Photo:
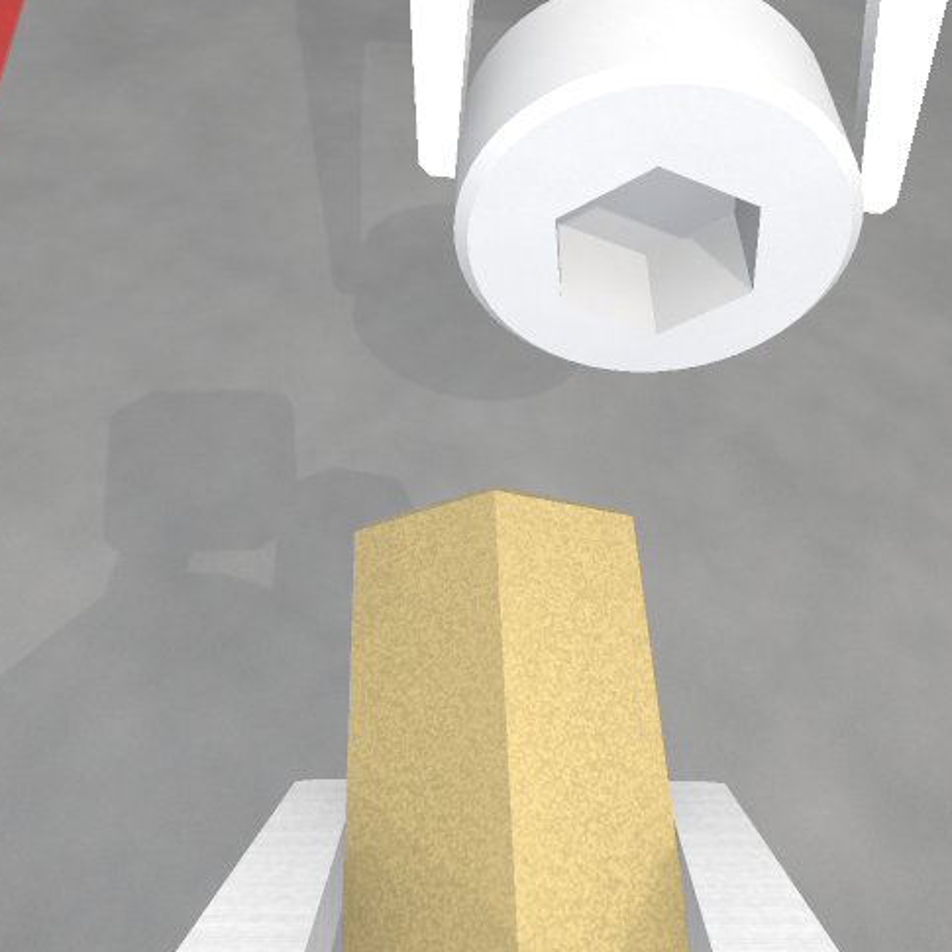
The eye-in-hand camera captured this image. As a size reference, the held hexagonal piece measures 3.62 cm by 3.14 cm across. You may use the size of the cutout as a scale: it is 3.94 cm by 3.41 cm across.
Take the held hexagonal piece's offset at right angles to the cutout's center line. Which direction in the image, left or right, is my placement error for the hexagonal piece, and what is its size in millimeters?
Left, 25.6 mm

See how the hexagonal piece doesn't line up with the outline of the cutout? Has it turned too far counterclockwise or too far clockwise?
clockwise

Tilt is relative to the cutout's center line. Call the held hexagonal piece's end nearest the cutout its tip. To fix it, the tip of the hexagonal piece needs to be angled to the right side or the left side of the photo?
It needs to be angled to the right side.

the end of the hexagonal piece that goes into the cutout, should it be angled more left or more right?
right

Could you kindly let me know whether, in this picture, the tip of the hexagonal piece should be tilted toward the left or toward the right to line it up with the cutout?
The tip should be tilted toward the right.

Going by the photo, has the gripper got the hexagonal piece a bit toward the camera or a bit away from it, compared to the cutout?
A bit toward the camera, 13.6 mm.

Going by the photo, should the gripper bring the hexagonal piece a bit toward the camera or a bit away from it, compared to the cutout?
A bit away from the camera, 13.6 mm.

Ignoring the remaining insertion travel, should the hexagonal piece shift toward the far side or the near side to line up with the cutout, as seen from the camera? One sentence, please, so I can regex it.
It should shift toward the far side.

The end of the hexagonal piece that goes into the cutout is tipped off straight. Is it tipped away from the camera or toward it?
toward

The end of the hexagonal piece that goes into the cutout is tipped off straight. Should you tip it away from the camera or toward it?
away

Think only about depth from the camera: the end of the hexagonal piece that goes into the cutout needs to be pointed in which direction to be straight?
Away from the camera
